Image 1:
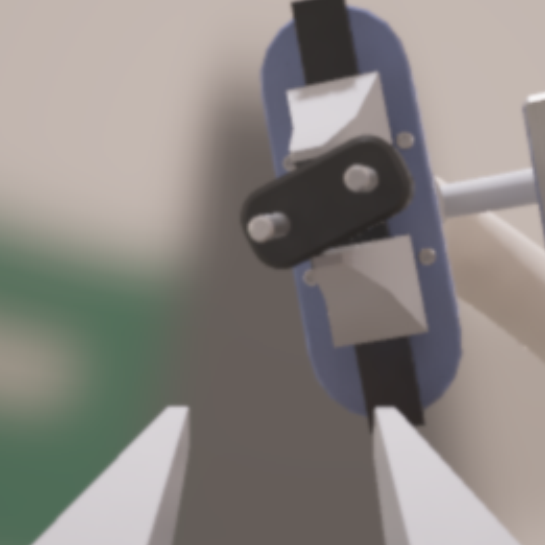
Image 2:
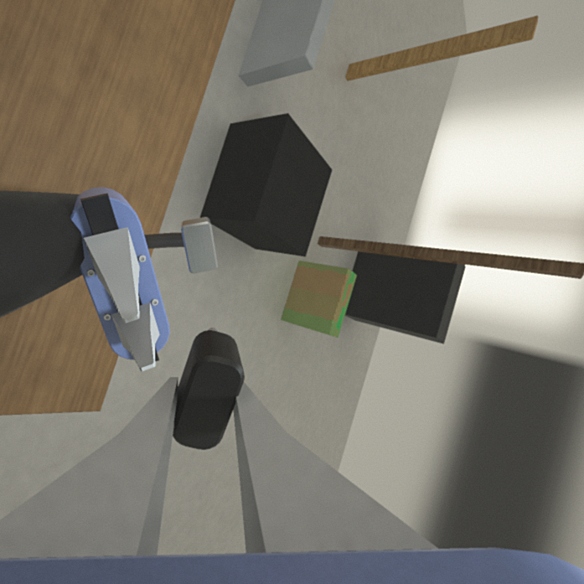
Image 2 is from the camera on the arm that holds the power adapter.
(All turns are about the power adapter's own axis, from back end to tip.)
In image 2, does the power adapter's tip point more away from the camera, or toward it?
away

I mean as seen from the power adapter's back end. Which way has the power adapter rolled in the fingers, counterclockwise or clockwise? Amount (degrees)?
clockwise, 16.6°

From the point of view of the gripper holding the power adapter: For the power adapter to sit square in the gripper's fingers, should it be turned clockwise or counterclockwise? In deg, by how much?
counterclockwise, 16.6°
